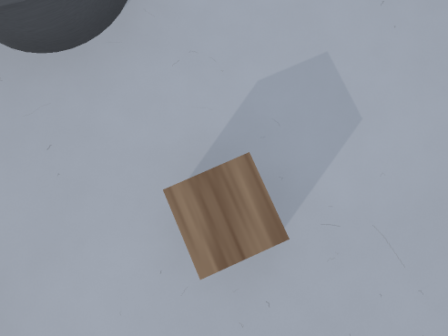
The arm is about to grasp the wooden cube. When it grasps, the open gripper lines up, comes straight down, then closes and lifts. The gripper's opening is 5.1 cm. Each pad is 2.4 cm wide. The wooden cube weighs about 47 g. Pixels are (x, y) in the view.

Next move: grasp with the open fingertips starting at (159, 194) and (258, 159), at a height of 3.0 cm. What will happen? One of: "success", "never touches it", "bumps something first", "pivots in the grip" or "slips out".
success
